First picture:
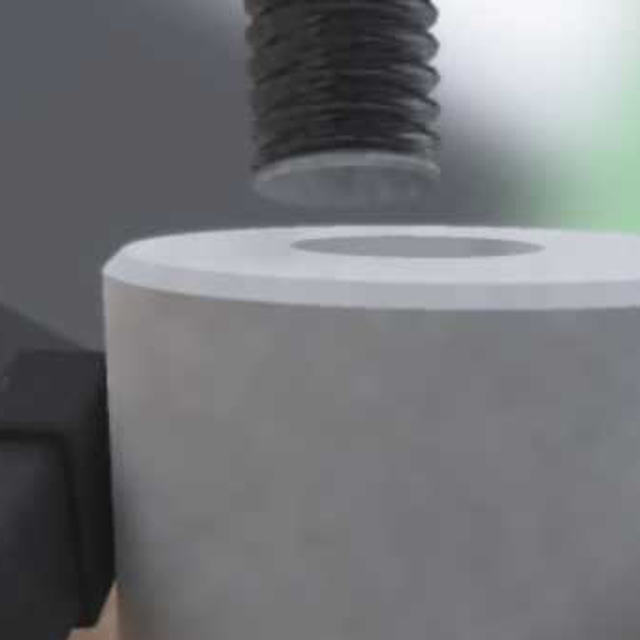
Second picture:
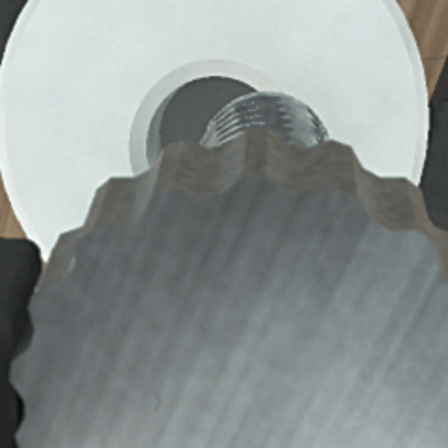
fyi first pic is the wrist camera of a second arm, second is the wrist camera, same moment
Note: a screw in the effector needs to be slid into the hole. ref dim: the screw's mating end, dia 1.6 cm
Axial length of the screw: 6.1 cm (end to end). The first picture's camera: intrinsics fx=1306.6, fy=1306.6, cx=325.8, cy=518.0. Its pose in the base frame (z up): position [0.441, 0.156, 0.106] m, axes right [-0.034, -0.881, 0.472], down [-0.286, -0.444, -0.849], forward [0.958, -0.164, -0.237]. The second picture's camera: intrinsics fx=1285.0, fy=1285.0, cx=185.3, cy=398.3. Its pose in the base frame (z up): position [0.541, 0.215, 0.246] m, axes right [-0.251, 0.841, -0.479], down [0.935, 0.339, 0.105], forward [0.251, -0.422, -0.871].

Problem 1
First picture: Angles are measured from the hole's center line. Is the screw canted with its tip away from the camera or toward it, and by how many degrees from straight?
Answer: Tip toward the camera, 15°
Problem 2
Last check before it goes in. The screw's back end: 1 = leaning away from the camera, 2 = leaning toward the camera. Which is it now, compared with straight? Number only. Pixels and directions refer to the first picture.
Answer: 1
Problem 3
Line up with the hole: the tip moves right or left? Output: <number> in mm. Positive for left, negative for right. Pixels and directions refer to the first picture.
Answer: -5.9
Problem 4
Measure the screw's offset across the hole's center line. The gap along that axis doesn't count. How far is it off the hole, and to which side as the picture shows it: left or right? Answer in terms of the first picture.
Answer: 5.9 mm to the left
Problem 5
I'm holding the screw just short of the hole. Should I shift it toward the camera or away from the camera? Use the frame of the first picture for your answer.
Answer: I should shift it away from the camera.
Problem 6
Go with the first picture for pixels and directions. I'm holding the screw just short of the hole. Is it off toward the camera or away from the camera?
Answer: It's off toward the camera.
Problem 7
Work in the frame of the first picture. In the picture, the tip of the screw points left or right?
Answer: right
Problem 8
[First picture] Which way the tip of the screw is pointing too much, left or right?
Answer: It points too much to the right.
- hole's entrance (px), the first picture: [417, 245]
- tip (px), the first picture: [346, 187]
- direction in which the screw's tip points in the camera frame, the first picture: [0.03, 1.00, 0.03]
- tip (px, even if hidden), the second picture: [265, 153]
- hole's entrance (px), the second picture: [215, 148]
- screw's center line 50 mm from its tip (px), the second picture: [256, 346]
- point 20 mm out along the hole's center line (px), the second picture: [213, 159]
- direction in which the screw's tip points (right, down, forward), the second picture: [0.07, -0.49, 0.87]
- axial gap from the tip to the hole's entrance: 4.7 mm
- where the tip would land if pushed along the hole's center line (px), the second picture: [264, 151]
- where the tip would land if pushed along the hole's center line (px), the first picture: [345, 246]
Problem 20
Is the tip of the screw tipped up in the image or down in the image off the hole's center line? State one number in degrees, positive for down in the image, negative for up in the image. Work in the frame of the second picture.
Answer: -15
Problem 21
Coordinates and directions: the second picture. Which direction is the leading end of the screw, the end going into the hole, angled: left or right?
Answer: right
